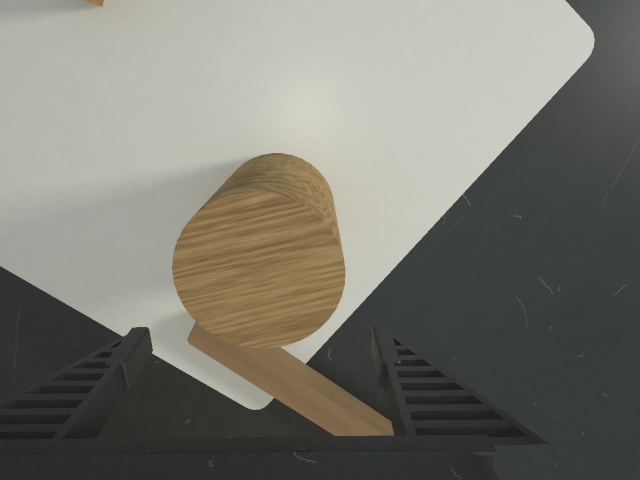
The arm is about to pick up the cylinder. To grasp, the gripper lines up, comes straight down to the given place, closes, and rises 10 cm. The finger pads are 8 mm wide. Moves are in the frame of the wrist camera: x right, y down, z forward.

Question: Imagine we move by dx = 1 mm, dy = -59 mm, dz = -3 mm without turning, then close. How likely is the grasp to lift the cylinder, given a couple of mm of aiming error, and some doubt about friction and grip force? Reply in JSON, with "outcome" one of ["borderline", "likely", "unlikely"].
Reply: {"outcome": "unlikely"}

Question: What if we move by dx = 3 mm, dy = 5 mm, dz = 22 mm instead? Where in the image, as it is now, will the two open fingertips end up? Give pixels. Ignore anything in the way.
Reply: (178, 338) and (370, 337)

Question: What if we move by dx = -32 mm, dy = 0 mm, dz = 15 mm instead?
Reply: (90, 330) and (291, 328)

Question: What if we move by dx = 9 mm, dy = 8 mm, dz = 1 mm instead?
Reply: (176, 358) and (395, 357)
